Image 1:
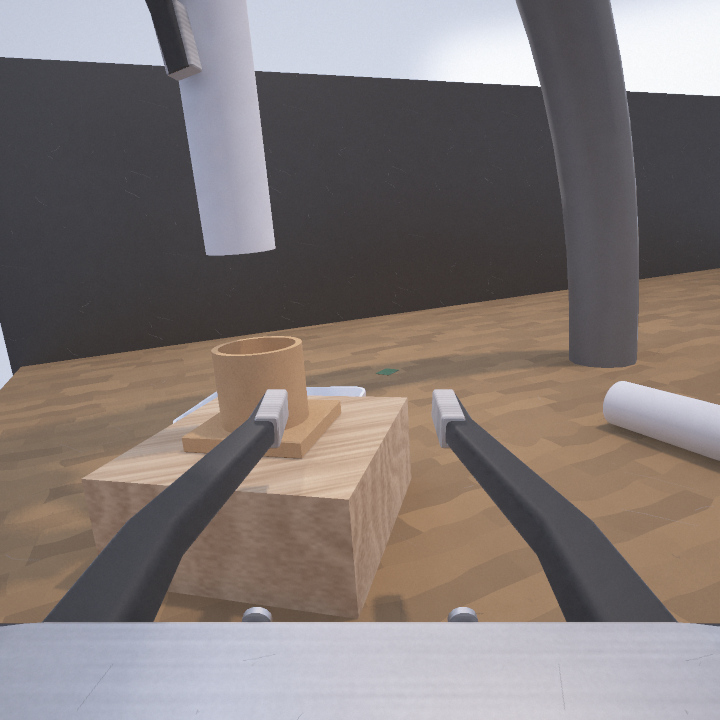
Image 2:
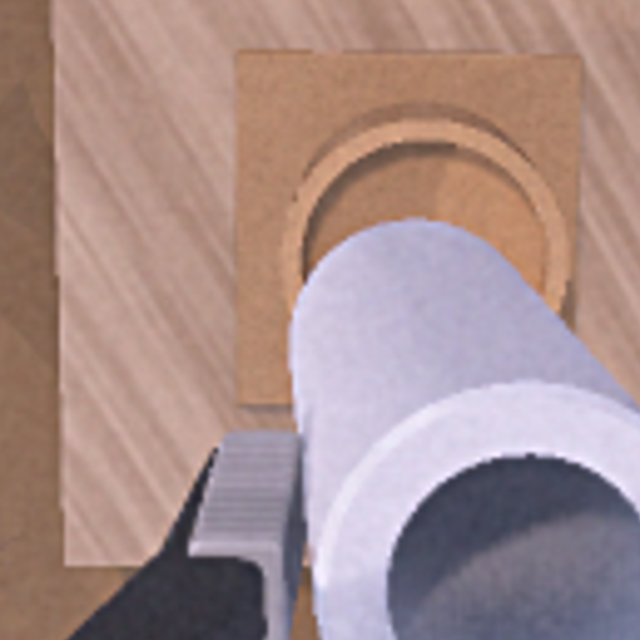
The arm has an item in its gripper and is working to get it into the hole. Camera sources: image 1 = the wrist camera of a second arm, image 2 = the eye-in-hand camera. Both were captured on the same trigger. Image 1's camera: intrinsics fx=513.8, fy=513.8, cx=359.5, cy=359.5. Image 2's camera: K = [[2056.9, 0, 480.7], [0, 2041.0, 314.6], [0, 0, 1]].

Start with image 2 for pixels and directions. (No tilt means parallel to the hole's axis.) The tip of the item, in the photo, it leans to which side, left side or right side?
left
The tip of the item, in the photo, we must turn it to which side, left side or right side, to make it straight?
right
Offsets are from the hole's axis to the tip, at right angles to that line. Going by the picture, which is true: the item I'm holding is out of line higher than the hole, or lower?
lower
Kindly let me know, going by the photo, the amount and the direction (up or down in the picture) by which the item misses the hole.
Down, 3.7 mm
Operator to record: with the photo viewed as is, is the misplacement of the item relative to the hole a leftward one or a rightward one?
Leftward
